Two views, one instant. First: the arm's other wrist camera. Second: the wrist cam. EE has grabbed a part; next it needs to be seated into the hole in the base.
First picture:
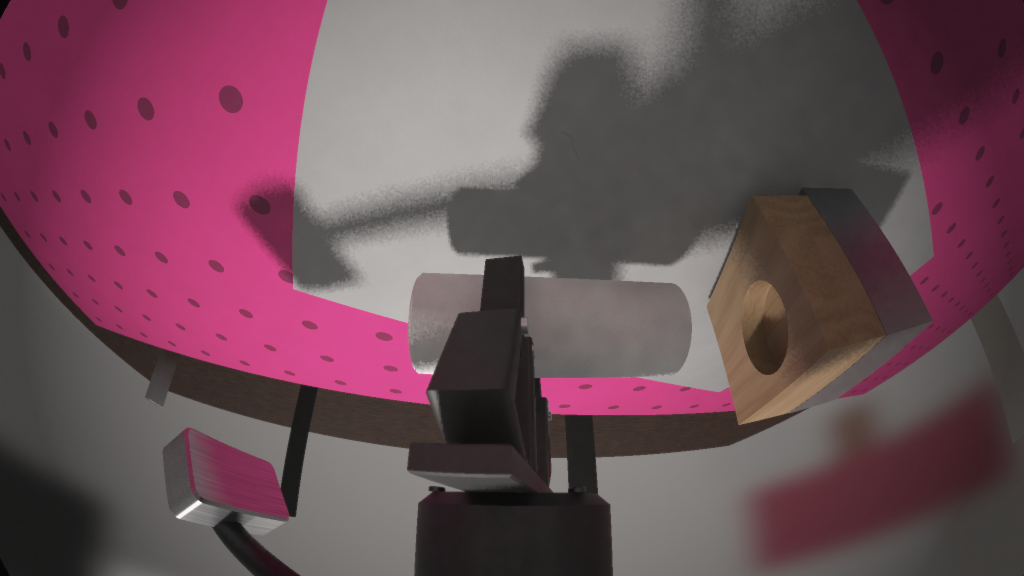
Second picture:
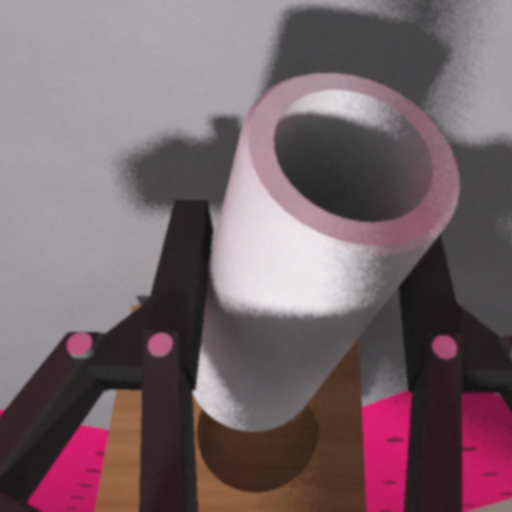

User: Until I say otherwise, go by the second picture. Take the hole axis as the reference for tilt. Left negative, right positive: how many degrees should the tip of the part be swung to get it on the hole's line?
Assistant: 13°
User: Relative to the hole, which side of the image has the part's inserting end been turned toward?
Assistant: Left
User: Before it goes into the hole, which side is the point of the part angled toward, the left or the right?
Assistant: It's angled toward the left.
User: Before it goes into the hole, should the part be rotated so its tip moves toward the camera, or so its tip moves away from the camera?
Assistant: It should be rotated so its tip moves toward the camera.
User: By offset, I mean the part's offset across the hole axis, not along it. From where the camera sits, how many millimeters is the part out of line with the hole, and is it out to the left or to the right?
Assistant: 1.7 mm, to the right
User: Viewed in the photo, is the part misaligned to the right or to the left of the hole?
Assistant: Right
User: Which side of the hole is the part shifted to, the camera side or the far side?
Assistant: The far side, 5.2 mm.
